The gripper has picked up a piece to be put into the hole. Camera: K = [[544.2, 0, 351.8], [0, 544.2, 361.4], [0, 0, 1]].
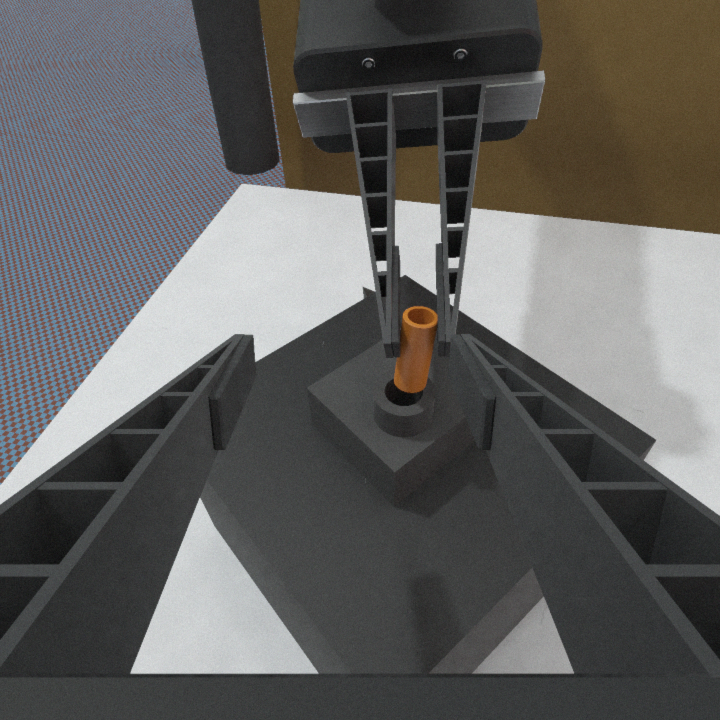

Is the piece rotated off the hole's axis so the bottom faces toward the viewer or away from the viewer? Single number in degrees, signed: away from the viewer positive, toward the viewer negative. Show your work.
If it were straight, the piece would be seen about 41° from end-on
It's seen about 47° from end-on
Its tail end leans 47 - 41 = 6° away from the viewer, so its bottom points toward the viewer
So: -6
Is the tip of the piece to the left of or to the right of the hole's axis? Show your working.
Bottom at (410, 381), hole at (403, 391)
Gap along the axis ≈ 5.1 mm
Pushed straight in, it lands at (409, 390)
Its miss has a component of 5.8 px to the right
Scale that way ≈ 2.71 px/mm
Offset = 5.8 / 2.71 = 2.1 mm
So: right
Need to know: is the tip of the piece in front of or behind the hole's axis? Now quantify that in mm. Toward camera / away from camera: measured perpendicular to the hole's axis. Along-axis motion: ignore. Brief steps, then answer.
Bottom at (410, 381), hole at (403, 391)
Gap along the axis ≈ 5.1 mm
Pushed straight in, it lands at (409, 390)
Its miss has a component of 1.1 px away from the viewer
Scale that way ≈ 2.07 px/mm
Offset = 1.1 / 2.07 = 0.5 mm
So: behind, 0.5 mm
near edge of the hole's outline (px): (403, 406)
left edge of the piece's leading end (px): (393, 379)
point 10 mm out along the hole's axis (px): (404, 373)
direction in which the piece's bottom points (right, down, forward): [-0.05, 0.74, 0.67]
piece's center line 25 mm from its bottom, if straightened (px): (412, 331)
